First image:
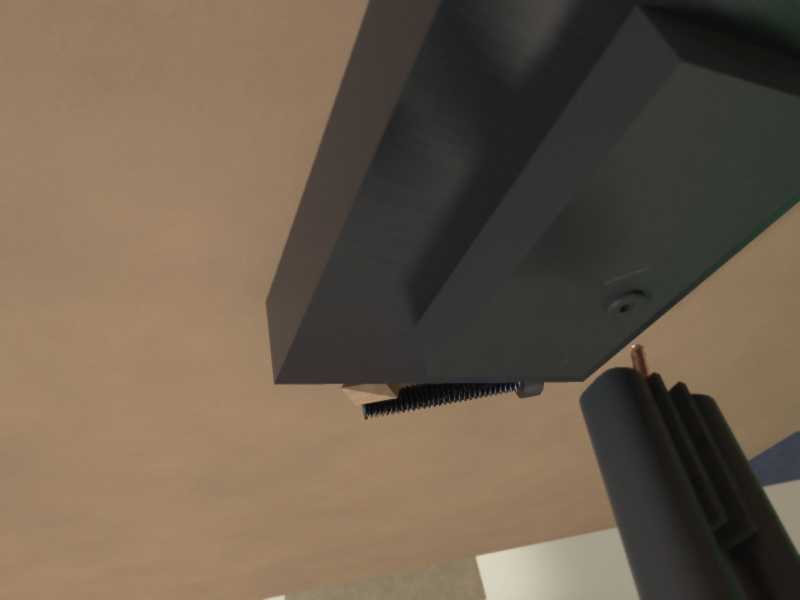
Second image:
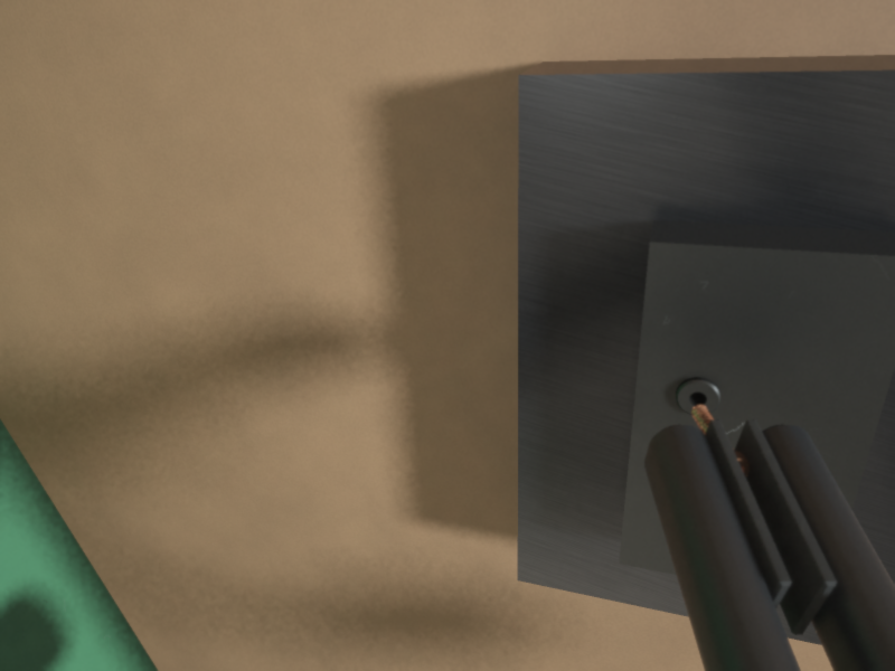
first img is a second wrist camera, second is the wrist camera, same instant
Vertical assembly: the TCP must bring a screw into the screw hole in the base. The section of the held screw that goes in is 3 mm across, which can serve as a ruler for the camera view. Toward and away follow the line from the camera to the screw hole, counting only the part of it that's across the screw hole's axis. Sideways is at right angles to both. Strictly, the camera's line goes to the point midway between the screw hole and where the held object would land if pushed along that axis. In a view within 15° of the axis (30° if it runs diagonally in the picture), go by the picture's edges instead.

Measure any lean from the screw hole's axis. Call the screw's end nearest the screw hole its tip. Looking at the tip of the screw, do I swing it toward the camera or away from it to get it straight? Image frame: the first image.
Toward
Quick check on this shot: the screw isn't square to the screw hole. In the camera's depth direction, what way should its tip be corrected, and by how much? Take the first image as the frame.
Toward the camera, 13°
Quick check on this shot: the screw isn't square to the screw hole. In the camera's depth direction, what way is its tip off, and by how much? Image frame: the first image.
Away from the camera, 13°
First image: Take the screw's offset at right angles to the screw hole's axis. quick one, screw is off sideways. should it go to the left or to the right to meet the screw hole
to the right
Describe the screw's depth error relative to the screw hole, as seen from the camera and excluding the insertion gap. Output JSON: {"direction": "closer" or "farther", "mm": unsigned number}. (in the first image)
{"direction": "farther", "mm": 2}
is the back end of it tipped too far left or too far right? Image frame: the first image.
left
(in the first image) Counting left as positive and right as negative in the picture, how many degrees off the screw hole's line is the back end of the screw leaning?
12°
